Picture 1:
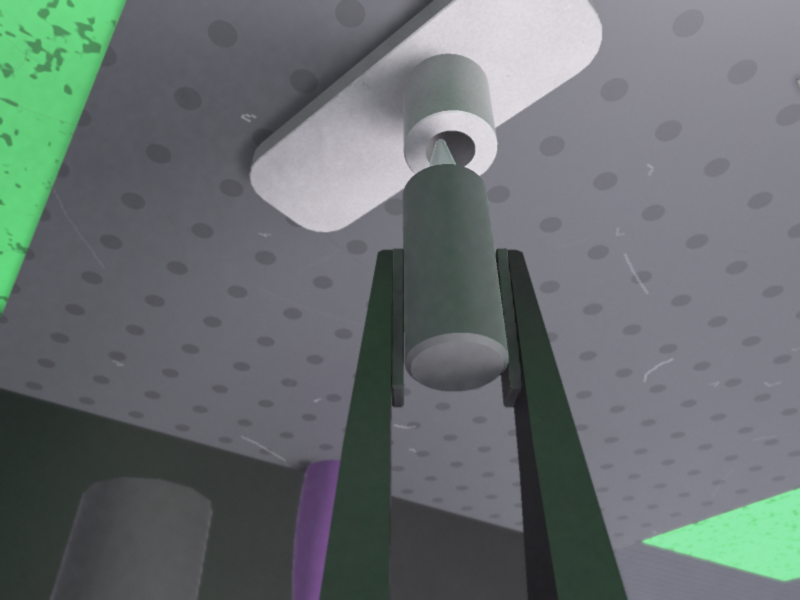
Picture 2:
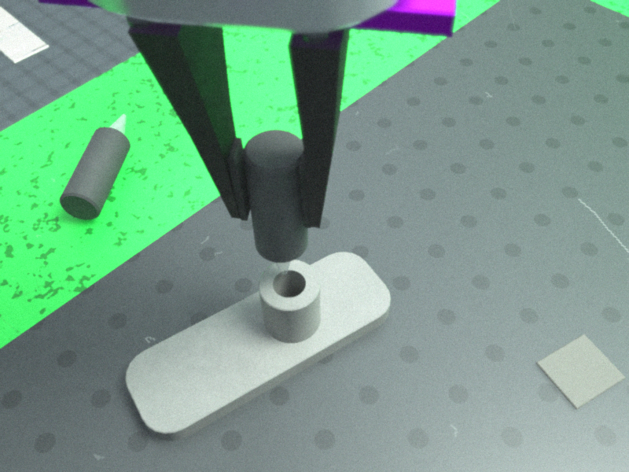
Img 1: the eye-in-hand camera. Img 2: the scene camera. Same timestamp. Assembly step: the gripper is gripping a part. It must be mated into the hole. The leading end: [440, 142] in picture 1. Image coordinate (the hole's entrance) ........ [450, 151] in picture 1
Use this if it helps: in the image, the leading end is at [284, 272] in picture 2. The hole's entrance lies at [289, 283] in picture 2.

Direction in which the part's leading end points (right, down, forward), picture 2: [0.00, 0.62, 0.78]
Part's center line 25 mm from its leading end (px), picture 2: [280, 228]
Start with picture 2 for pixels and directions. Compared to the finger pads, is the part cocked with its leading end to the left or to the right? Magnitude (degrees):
0°
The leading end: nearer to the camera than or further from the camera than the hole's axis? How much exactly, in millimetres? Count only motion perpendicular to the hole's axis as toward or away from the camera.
4.1 mm further
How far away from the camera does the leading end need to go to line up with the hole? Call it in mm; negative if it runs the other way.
-4.1
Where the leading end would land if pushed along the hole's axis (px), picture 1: [440, 138]
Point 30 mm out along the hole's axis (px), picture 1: [457, 244]
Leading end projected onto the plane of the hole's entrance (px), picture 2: [284, 274]
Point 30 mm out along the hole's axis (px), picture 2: [284, 230]
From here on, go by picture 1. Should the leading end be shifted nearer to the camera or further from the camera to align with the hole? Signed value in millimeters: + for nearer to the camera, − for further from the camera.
-3.8
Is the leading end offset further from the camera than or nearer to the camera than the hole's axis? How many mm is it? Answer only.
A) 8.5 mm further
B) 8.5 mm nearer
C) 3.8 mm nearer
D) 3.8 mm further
C
